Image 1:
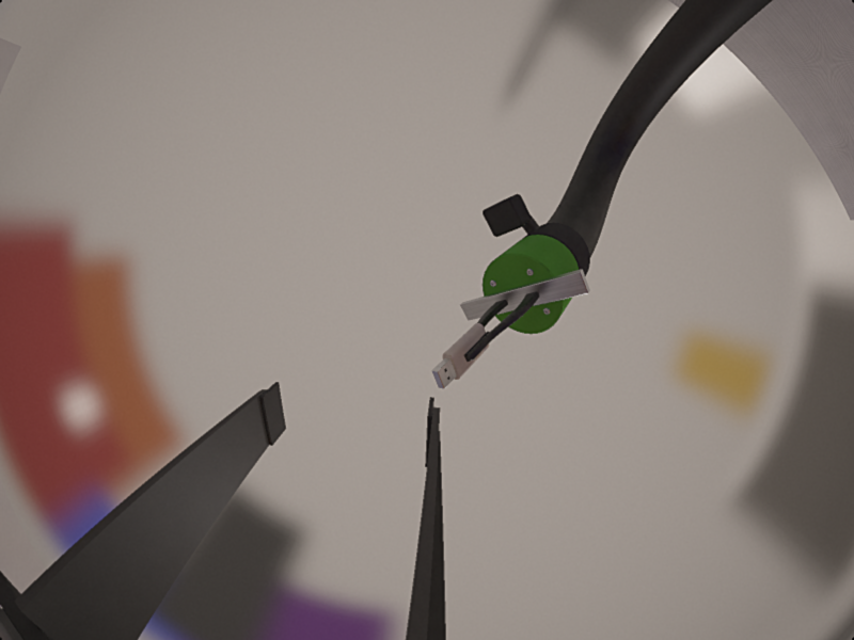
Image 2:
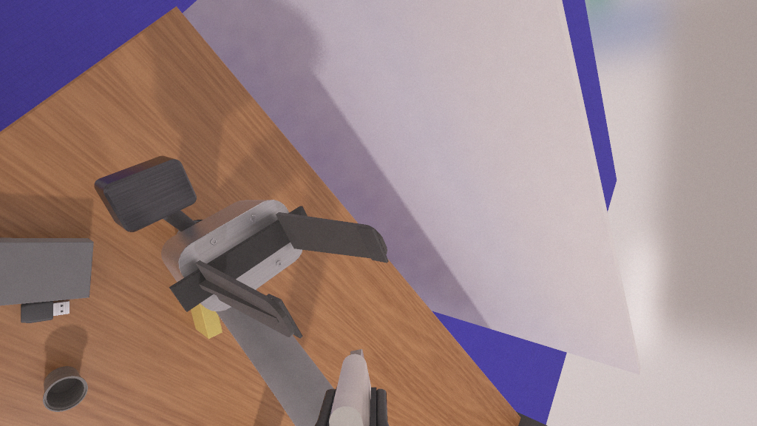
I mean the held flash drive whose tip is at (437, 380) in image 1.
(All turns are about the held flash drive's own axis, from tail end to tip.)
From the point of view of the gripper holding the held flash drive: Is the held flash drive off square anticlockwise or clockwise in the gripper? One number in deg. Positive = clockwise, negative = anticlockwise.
-11.3

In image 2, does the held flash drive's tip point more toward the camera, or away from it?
away

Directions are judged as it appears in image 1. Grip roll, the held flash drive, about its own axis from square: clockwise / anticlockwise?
clockwise
